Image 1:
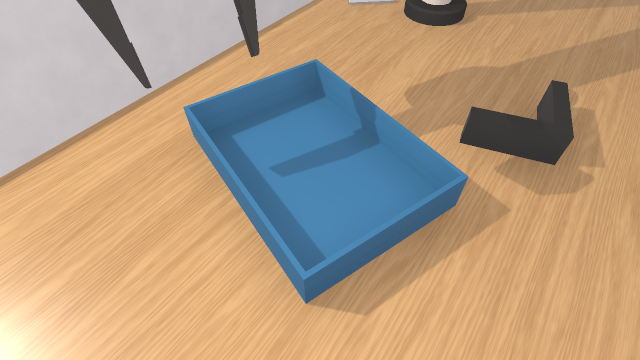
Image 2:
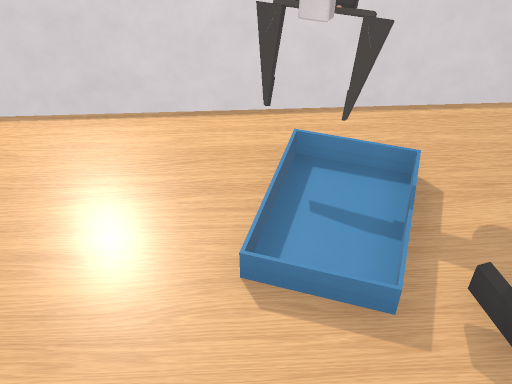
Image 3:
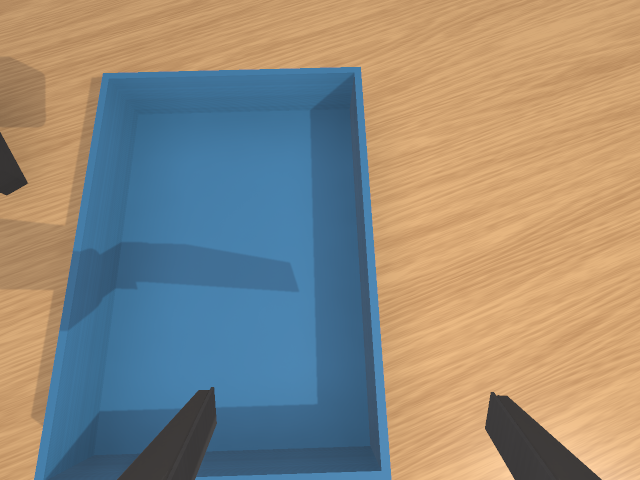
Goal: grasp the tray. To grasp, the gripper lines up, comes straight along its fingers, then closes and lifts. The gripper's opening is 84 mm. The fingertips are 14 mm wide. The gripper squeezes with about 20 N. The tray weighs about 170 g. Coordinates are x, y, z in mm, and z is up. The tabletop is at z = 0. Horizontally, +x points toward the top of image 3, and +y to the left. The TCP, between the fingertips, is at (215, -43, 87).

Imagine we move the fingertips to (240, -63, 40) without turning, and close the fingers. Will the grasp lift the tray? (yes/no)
no

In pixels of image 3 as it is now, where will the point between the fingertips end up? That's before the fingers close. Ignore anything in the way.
(384, 326)
